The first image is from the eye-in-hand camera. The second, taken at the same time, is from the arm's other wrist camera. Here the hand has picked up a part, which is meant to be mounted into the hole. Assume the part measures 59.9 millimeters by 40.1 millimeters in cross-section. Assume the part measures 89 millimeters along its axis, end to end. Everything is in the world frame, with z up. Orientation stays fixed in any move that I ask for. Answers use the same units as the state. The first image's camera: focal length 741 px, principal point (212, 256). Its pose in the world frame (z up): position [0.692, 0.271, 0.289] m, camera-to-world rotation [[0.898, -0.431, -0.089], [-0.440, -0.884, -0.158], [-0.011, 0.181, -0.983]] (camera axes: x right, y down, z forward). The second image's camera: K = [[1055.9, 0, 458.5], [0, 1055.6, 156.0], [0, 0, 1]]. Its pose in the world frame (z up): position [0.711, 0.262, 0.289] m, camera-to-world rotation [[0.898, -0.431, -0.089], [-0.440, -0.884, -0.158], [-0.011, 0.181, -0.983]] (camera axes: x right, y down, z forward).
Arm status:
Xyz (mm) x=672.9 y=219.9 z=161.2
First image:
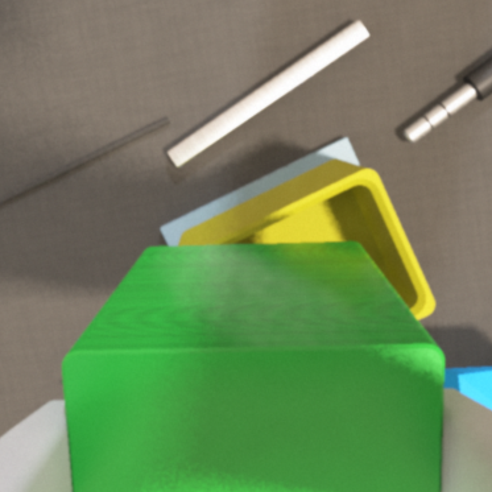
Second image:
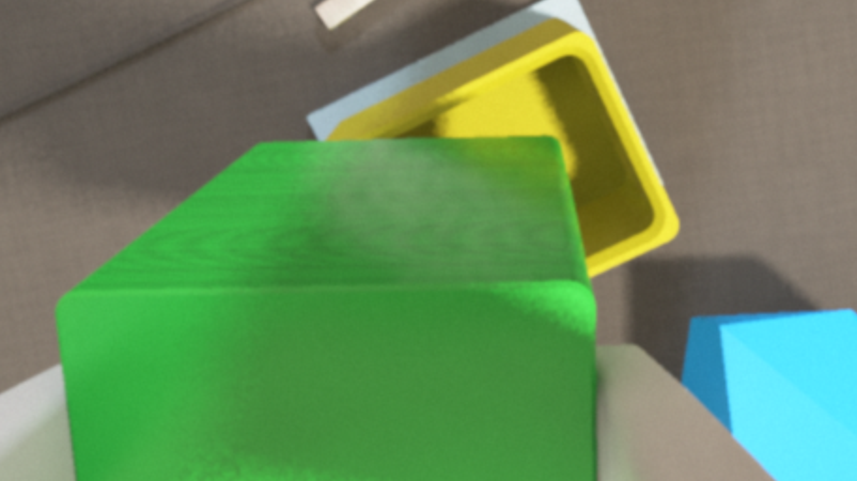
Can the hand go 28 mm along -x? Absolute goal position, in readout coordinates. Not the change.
x=644.9 y=219.9 z=161.2

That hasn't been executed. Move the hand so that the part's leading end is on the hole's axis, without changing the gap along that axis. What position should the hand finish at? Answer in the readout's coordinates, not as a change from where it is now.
x=688.4 y=215.1 z=161.2
